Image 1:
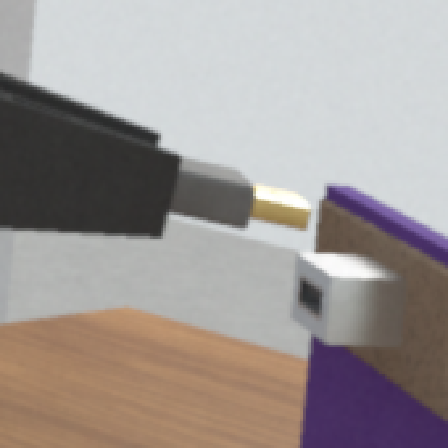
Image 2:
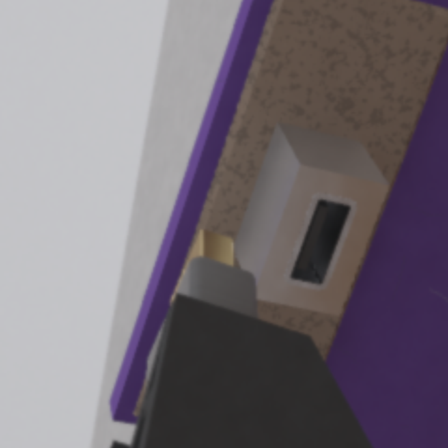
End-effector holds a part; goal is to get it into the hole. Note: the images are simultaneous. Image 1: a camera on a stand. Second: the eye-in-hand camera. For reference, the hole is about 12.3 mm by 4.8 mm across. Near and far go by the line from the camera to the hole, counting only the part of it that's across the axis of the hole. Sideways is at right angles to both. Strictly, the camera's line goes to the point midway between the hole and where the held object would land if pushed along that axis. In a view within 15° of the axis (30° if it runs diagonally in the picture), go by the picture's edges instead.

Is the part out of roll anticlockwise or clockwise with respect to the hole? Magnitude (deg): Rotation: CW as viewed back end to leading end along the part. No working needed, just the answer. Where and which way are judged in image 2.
clockwise, 3°

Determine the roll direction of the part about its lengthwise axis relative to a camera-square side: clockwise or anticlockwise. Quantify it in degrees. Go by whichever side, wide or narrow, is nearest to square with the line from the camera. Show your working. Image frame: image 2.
Across its leading end, its midline runs from (185, 265) to (217, 275)
Square to the camera, that would run from (184, 270) to (218, 270)
So it's rolled about 20° clockwise
Answer: clockwise, 20°

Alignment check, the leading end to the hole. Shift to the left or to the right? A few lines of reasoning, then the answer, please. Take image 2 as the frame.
Leading end at (201, 270), hole at (320, 242)
Gap along the axis ≈ 0.8 mm
Pushed straight in, it lands at (200, 267)
Its miss has a component of 120.4 px to the left
Scale that way ≈ 7.49 px/mm
Offset = 120.4 / 7.49 = 16.1 mm
Answer: right
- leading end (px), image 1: (301, 212)
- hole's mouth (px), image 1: (310, 297)
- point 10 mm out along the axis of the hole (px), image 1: (260, 294)
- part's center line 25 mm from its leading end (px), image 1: (178, 185)
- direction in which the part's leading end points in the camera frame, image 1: [0.97, 0.22, 0.07]
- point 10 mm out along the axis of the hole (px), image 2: (338, 278)
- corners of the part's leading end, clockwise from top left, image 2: (201, 227), (233, 238), (201, 311), (169, 301)
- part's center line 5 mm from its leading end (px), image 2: (201, 290)
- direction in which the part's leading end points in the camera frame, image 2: [0.00, -0.39, 0.92]
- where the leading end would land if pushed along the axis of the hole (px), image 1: (305, 213)
